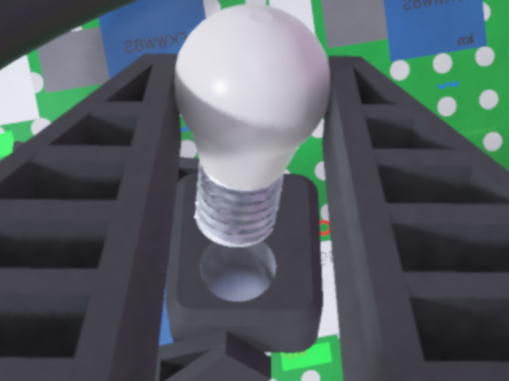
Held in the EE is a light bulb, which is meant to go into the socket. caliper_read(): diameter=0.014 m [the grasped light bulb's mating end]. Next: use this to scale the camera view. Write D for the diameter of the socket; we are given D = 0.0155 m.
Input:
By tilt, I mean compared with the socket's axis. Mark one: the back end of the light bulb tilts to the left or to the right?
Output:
right
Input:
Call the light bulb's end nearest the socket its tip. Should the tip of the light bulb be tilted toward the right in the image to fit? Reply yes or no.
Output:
yes
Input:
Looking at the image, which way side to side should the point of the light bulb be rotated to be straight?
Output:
Right
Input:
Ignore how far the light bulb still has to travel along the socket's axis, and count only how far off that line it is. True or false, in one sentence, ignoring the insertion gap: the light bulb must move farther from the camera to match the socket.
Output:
True, it must move farther from the camera.
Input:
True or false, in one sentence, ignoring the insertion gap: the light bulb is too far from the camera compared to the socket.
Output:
False, it is not too far from the camera.
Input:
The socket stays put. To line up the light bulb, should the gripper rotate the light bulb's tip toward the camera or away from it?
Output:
Rotate the tip 12° away from the camera.
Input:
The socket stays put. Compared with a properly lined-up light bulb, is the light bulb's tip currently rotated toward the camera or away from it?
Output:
The tip is rotated 12° toward the camera.
